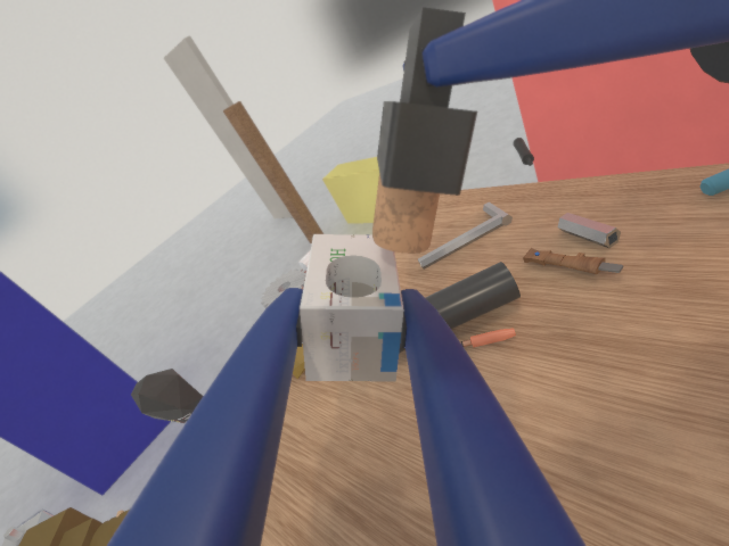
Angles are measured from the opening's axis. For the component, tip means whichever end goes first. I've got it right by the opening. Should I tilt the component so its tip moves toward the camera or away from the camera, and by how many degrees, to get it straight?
Tip away from the camera, 10.8°
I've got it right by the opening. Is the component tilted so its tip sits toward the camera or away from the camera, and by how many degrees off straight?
Tip toward the camera, 10.8°
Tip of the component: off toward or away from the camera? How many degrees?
Toward, 10.8°
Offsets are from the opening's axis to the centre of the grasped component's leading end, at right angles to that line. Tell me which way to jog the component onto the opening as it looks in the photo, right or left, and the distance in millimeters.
Left, 14.3 millimeters
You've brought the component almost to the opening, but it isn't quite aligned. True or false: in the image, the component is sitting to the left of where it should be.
False
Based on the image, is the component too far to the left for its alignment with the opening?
No
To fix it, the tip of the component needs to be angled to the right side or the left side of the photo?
It needs to be angled to the right side.
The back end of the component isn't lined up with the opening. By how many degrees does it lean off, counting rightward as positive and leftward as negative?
+4.2°
